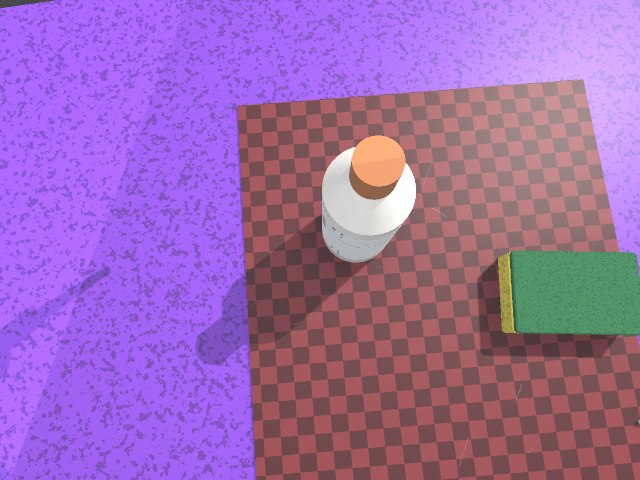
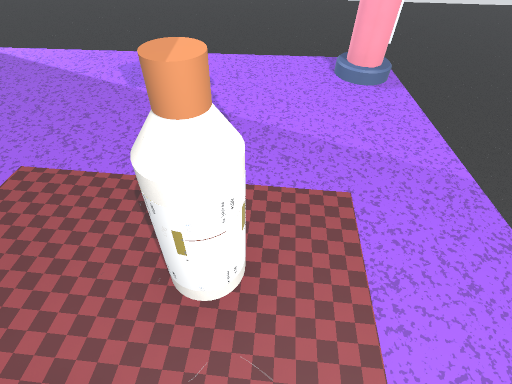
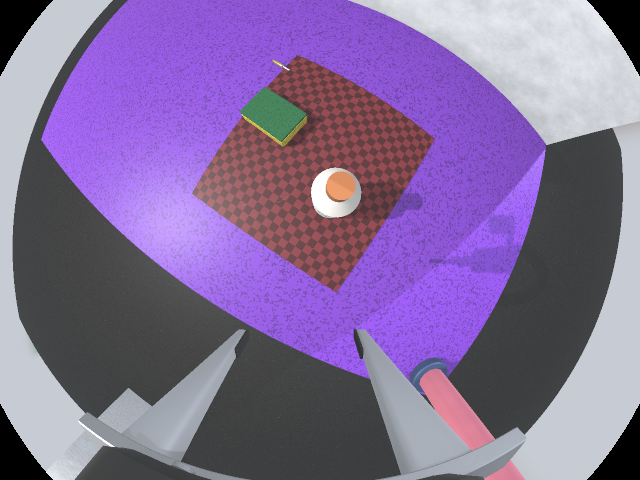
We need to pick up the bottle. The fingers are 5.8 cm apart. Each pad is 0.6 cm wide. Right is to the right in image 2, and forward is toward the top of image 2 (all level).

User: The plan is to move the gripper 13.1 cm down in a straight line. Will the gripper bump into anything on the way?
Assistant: No.
